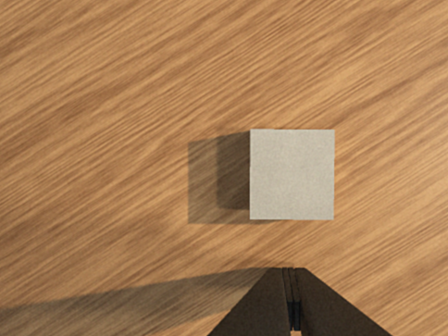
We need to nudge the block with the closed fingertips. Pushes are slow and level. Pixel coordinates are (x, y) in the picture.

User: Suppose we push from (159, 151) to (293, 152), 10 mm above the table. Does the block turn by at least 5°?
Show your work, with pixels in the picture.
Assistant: In the picture, it goes mostly right.
The center of mass is at (290, 172).
The push's line passes above the center of mass.
Pushing right, above the center of mass, turns it clockwise.
Answer: Yes
